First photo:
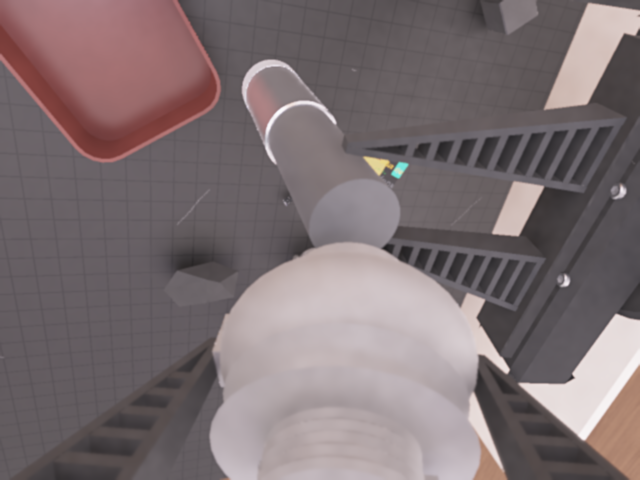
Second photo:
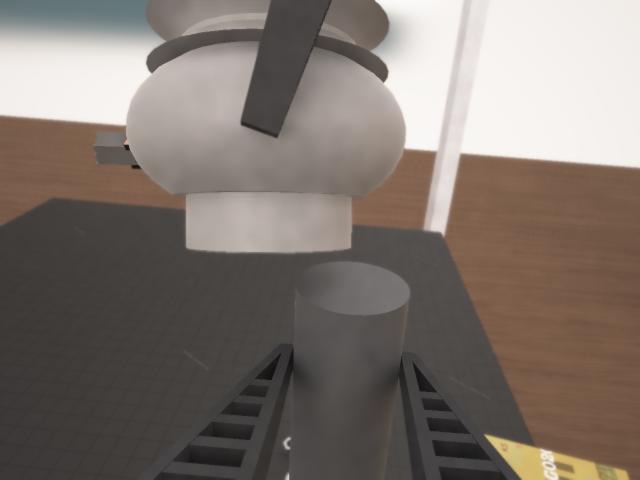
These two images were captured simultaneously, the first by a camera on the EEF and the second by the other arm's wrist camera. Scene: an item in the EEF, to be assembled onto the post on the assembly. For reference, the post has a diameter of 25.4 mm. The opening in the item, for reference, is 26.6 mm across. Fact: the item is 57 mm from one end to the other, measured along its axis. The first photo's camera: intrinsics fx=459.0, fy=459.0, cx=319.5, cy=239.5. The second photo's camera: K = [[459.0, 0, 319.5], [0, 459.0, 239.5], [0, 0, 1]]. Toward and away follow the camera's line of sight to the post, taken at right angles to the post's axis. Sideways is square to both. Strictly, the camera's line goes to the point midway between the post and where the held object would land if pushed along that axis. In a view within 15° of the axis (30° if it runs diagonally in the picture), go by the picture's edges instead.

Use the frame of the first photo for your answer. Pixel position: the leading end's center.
[349, 295]
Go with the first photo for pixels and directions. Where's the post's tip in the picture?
[355, 222]
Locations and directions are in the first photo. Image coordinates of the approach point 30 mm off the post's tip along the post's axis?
[400, 293]
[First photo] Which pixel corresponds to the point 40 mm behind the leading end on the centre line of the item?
[343, 426]
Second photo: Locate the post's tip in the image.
[352, 285]
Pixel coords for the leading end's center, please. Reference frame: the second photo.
[270, 247]
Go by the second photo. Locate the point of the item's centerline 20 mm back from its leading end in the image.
[270, 155]
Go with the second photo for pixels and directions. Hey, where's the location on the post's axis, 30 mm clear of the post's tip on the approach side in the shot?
[364, 151]
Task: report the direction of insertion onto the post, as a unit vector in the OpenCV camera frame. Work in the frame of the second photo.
[-0.05, 0.93, 0.37]
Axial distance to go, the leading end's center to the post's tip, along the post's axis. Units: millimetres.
7.6 mm
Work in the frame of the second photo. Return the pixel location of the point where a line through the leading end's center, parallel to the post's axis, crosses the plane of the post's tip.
[269, 278]
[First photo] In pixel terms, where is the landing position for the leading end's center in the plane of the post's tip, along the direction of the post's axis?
[340, 278]
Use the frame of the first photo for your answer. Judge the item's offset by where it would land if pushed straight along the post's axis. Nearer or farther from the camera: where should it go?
nearer
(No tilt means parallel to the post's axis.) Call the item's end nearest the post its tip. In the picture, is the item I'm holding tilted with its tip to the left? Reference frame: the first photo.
No
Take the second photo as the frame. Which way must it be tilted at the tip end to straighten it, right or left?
left
